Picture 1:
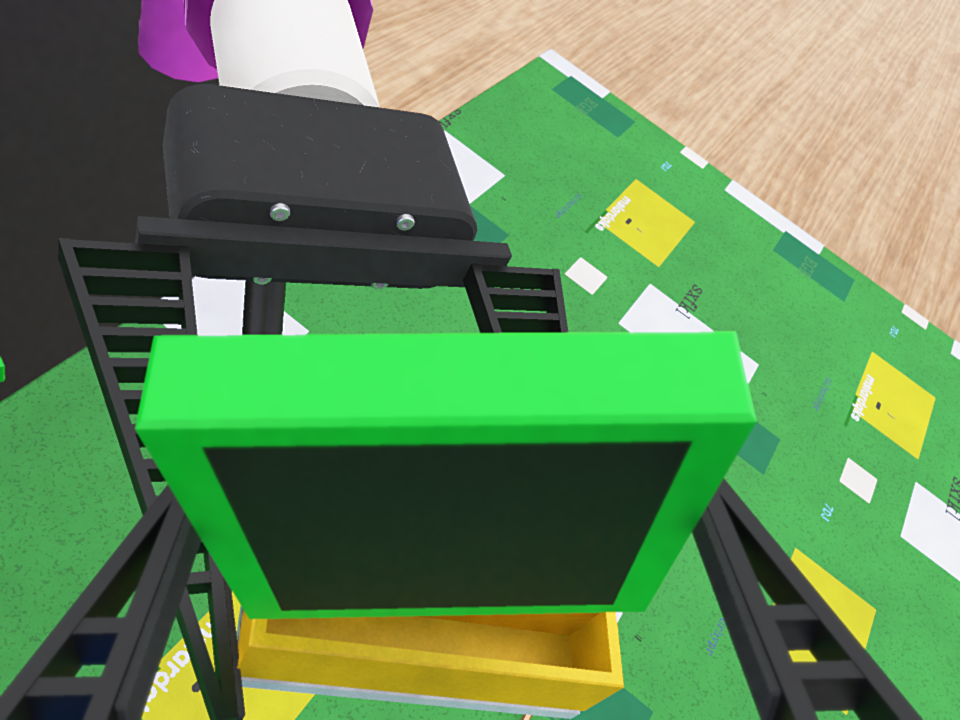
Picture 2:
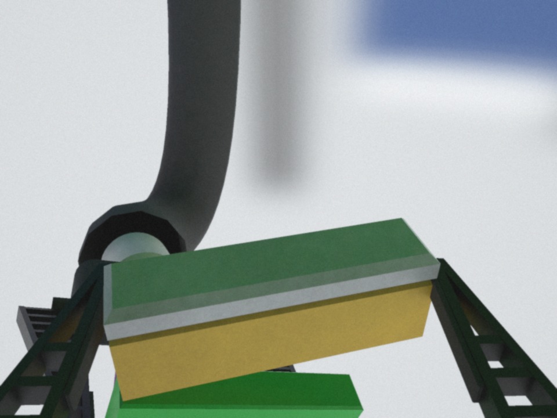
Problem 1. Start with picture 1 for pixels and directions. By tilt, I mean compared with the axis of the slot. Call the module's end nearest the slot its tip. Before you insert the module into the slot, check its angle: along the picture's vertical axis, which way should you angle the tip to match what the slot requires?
Down
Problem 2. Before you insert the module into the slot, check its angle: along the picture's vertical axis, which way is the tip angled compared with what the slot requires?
Up
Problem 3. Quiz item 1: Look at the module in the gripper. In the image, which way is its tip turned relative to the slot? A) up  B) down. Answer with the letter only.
A
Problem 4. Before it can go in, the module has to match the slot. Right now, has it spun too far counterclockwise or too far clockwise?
counterclockwise
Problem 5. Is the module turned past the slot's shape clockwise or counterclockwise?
counterclockwise
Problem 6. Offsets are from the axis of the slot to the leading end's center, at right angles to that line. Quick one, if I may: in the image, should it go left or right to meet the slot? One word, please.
right
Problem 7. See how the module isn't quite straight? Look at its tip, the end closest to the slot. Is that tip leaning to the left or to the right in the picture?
Right
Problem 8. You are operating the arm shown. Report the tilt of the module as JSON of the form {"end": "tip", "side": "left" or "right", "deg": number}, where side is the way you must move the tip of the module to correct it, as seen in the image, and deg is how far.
{"end": "tip", "side": "left", "deg": 19}
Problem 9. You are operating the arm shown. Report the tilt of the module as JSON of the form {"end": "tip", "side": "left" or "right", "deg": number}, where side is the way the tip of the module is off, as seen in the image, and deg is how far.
{"end": "tip", "side": "right", "deg": 19}
